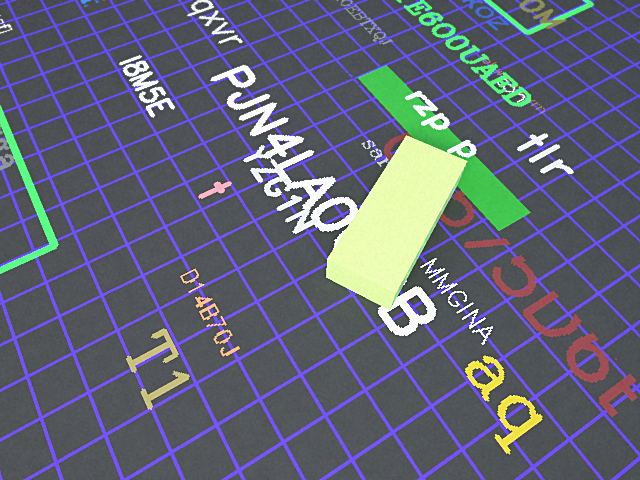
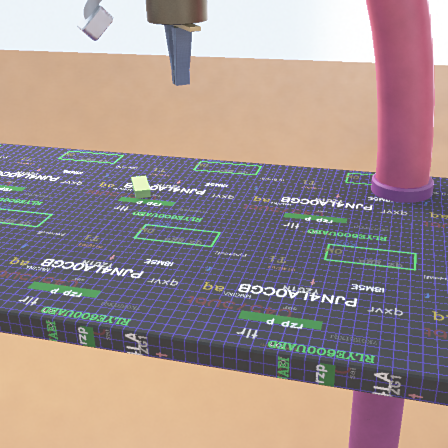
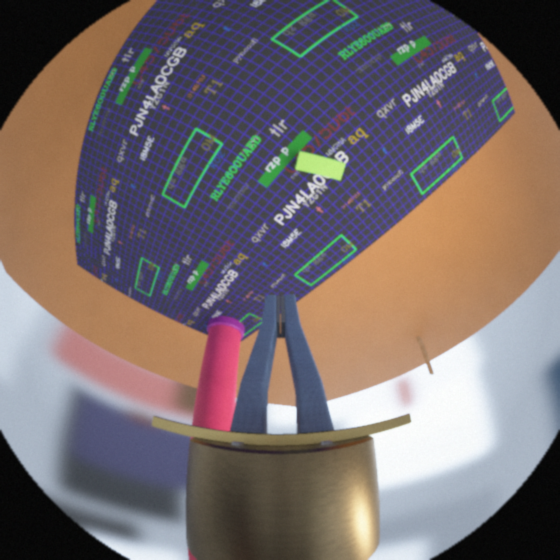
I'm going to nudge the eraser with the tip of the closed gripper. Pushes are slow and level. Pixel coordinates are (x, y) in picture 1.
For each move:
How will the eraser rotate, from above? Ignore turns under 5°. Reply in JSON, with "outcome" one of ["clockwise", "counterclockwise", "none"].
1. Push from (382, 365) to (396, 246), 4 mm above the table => {"outcome": "none"}
